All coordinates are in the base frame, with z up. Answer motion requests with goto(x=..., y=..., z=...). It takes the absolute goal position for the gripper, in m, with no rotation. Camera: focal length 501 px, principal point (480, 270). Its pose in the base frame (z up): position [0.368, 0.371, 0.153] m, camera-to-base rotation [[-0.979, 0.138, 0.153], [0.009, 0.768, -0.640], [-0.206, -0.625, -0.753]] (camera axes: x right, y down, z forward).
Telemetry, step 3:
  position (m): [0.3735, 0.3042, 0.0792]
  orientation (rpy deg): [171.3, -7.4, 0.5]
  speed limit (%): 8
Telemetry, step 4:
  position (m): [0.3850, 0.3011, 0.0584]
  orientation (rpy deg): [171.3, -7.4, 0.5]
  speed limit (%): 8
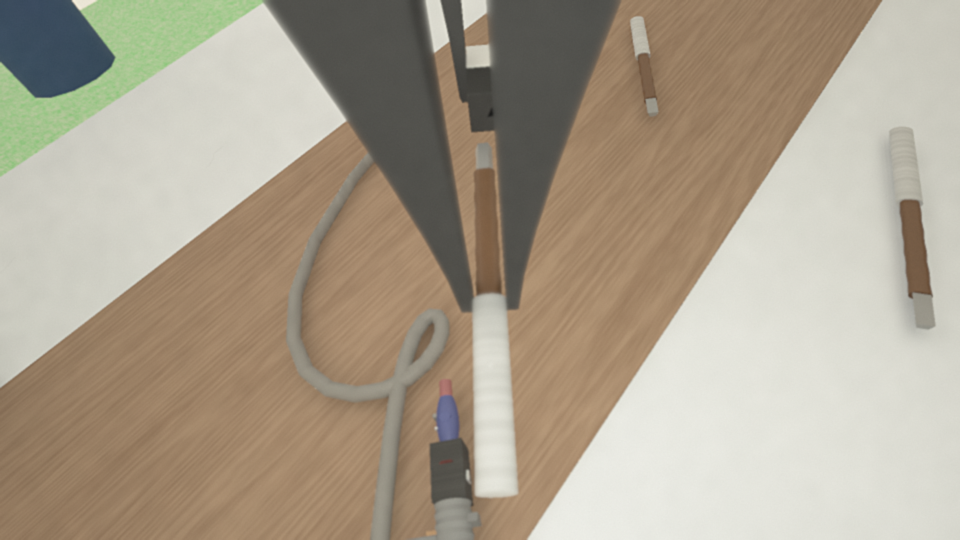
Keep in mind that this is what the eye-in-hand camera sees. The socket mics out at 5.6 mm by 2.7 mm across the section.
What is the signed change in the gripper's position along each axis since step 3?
[0.0115, -0.0031, -0.0208]
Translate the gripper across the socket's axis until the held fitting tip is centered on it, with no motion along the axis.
goto(x=0.3791, y=0.3016, z=0.0670)
